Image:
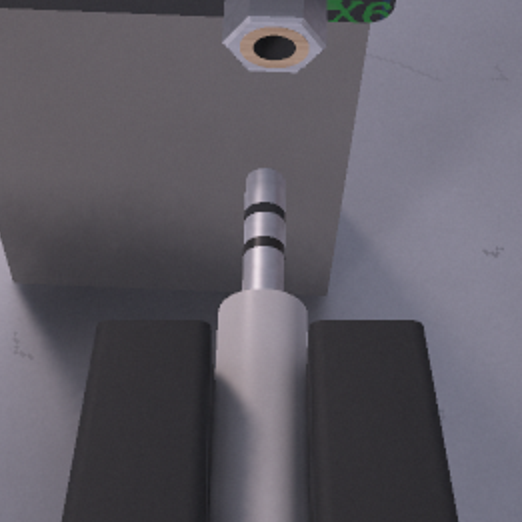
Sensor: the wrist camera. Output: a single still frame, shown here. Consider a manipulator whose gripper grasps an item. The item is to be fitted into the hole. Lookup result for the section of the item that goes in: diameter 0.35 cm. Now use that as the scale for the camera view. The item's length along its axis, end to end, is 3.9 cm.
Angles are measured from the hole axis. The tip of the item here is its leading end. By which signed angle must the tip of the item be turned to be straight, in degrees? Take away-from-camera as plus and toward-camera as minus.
-8°
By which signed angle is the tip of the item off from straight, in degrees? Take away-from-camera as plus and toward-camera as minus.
+8°
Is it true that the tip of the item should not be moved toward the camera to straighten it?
No
